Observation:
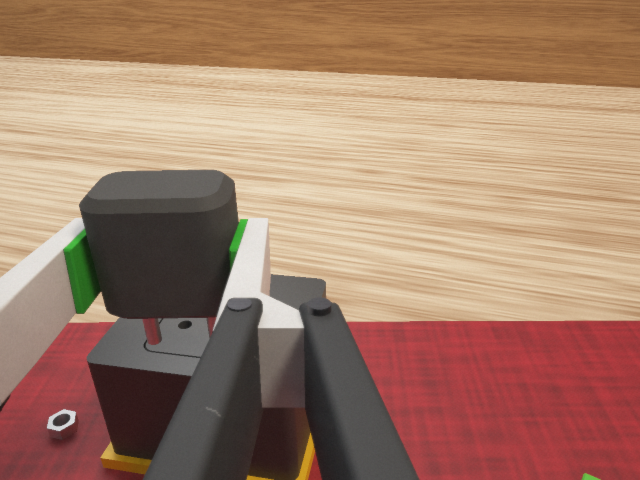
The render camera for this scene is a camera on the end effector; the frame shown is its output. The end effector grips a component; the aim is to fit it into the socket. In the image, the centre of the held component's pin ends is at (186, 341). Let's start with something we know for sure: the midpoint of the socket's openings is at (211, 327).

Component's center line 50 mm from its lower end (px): (159, 190)
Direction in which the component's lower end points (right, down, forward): [0.02, 0.87, 0.49]
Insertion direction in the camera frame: [0.02, 0.87, 0.49]
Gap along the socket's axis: 9.5 mm
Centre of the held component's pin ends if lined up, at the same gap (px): (207, 305)
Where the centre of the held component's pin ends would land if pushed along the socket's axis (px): (190, 364)
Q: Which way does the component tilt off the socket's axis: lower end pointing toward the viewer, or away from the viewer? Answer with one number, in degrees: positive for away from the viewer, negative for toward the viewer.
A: 0
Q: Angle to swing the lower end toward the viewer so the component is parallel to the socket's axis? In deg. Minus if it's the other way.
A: 0
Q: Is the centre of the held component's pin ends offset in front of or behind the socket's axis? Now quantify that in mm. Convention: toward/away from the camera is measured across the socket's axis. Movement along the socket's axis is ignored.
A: In front, 16.7 mm
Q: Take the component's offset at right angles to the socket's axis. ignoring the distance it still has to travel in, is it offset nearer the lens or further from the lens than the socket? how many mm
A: nearer the lens, 16.7 mm
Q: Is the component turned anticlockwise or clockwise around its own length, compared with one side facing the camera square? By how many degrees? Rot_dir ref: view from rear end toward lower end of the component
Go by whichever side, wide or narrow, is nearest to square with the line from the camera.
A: Clockwise, 18 deg
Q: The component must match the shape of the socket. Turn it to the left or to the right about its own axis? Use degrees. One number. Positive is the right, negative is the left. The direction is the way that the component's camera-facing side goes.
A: -11
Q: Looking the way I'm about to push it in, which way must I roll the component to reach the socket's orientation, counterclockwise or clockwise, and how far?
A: Clockwise, 11°.
